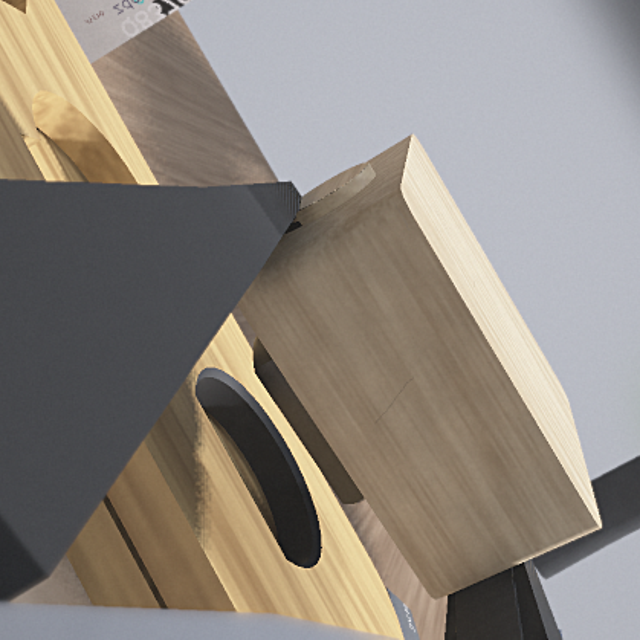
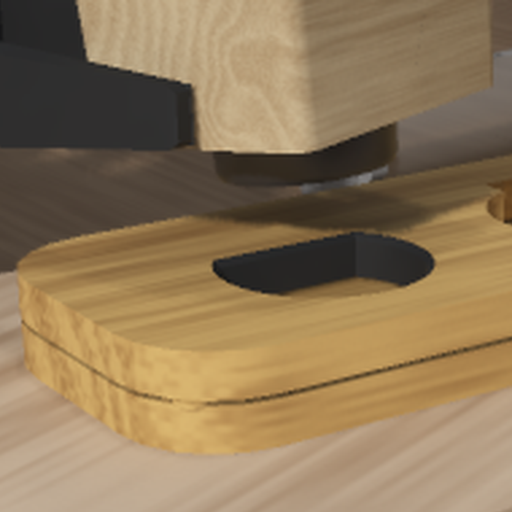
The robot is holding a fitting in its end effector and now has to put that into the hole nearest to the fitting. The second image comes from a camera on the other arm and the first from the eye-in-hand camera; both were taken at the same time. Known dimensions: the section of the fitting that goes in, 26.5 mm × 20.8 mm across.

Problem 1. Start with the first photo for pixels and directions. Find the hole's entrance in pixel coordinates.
(261, 464)
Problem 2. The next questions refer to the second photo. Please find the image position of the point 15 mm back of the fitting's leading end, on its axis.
(294, 56)
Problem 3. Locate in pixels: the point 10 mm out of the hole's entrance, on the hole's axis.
(323, 191)
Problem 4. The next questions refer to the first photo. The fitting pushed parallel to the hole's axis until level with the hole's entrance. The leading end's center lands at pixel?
(234, 457)
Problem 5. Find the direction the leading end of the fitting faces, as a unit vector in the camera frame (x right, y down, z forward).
[-0.87, 0.47, 0.15]
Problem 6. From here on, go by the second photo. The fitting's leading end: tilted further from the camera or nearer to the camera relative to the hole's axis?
nearer
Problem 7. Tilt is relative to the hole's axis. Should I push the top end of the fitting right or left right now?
Right
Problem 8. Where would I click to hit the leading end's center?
(306, 166)
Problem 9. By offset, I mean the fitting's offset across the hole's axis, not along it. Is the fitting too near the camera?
No
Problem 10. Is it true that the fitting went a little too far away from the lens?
Yes
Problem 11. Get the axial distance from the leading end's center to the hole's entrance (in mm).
11
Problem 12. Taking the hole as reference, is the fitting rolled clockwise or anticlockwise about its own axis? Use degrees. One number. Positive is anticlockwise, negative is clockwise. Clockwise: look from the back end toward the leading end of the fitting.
19
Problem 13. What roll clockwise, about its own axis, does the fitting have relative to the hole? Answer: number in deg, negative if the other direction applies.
-19
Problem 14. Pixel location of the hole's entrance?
(323, 262)
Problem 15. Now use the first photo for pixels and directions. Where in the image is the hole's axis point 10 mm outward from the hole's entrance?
(322, 428)
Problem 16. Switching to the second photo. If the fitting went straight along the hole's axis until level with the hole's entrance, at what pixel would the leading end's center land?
(306, 245)
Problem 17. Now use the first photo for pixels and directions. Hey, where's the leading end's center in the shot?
(307, 413)
